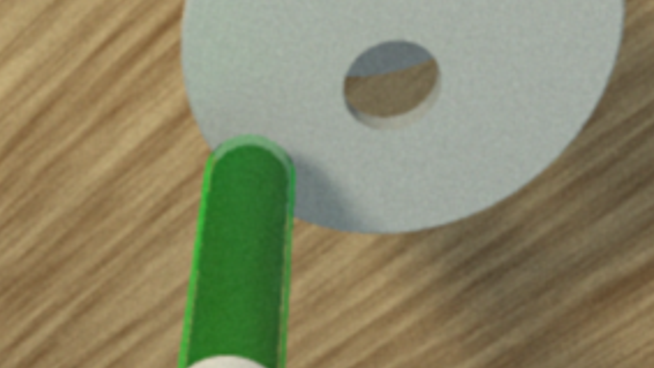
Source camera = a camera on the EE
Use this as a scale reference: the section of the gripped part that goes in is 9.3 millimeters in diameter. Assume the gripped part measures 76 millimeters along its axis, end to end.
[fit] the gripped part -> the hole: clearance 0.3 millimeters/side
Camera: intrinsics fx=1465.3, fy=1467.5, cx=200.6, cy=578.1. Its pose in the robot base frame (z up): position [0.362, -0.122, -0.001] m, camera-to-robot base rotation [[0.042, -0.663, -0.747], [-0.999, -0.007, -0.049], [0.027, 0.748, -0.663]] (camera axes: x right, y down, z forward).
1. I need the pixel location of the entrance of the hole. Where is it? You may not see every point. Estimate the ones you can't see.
(392, 86)
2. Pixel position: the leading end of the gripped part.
(250, 172)
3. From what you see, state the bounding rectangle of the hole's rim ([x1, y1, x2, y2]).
[343, 40, 441, 130]
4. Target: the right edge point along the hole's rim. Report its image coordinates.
(441, 77)
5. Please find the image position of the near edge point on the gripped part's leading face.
(243, 135)
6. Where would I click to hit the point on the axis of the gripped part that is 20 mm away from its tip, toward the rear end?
(239, 284)
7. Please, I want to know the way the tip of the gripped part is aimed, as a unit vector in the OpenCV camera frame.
[0.07, -0.71, 0.70]
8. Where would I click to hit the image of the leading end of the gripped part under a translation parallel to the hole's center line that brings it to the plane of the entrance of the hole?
(247, 144)
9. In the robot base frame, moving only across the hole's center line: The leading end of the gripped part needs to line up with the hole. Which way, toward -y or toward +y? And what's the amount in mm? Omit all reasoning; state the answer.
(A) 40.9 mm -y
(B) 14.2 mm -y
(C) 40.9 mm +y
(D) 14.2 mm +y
B
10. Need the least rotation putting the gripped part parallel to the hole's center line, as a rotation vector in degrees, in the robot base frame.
[6, -3, 0]
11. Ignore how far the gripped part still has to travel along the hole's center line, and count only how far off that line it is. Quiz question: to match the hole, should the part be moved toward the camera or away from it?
Toward it
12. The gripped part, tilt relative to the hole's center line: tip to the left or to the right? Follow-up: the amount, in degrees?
5 deg right
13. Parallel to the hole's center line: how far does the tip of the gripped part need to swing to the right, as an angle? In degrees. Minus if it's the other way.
-5
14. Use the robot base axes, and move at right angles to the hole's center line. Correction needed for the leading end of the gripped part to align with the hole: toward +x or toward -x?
+x
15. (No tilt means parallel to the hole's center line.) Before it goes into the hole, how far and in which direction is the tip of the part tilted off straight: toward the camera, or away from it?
4° away from the camera
